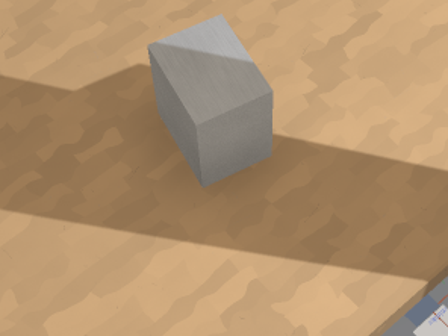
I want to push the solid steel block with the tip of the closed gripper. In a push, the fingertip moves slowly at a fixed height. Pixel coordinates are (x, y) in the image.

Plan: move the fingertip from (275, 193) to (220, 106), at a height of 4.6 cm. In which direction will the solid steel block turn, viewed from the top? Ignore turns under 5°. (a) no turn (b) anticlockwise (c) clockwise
a
